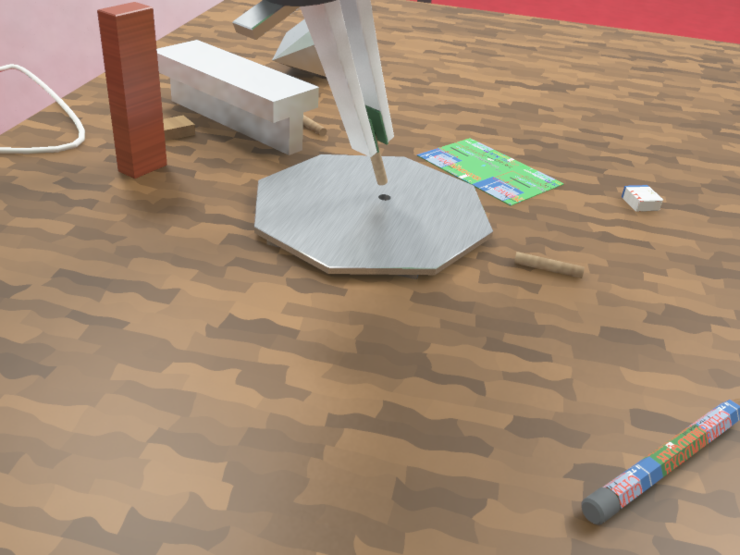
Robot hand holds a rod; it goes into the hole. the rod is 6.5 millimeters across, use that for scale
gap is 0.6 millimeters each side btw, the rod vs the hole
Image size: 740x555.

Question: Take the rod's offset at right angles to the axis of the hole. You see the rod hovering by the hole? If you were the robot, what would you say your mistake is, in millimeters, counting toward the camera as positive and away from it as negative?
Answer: -4.1 mm
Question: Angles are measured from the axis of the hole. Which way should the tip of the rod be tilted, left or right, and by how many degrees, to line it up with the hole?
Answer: Left, 14.9 degrees
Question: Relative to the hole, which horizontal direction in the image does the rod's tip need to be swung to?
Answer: Left
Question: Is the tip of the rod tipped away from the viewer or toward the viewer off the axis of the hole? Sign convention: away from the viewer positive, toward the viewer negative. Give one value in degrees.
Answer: 16.9
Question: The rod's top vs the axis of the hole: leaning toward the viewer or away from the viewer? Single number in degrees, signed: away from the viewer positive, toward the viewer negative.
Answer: -16.9
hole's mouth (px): (384, 197)
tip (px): (382, 181)
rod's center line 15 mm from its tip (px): (377, 163)
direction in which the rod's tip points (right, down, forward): [0.21, 0.63, 0.75]
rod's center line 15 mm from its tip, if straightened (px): (384, 158)
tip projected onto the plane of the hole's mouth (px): (381, 193)
